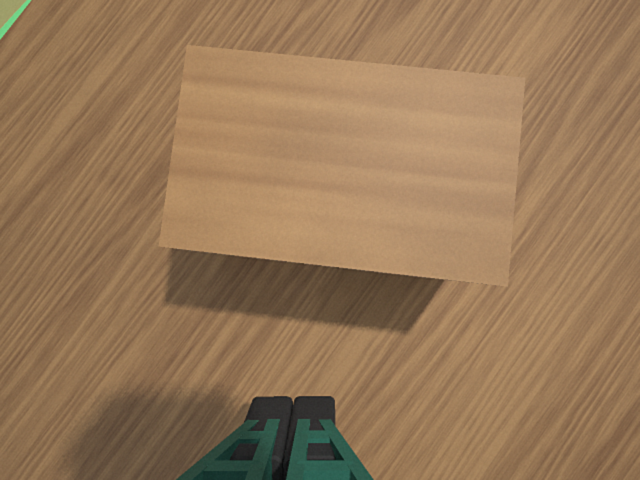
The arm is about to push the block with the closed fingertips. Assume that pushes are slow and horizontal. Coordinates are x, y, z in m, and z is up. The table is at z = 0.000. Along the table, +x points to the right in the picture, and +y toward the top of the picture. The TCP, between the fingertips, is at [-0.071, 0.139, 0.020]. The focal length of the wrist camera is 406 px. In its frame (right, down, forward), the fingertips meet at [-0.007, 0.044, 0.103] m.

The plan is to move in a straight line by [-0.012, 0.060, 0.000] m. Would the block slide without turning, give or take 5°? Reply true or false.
false

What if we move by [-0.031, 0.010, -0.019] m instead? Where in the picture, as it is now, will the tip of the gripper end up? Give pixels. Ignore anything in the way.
[196, 358]

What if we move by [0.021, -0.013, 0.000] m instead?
[376, 469]
